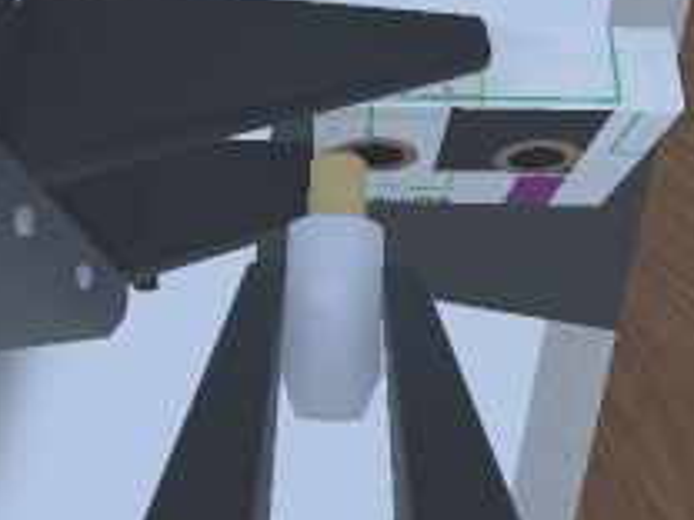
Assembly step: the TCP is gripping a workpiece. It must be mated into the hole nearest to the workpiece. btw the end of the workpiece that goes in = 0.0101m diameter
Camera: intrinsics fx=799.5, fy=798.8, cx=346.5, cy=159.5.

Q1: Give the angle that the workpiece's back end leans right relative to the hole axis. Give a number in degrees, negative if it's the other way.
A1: -1

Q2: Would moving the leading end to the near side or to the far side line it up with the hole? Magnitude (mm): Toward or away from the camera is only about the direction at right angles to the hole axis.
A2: 5.1 mm to the far side

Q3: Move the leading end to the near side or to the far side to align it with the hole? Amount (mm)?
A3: 5.1 mm to the far side
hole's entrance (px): x=375, y=155
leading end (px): x=339, y=156
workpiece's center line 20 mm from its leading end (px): x=334, y=263
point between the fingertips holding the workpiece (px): x=333, y=276
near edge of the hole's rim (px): x=376, y=143
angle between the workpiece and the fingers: 36 deg
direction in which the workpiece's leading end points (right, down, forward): [0.03, -0.92, 0.40]
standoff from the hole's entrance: 2.6 mm
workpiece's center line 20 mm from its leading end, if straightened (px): x=337, y=263
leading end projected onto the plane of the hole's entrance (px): x=339, y=143
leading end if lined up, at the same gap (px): x=375, y=168
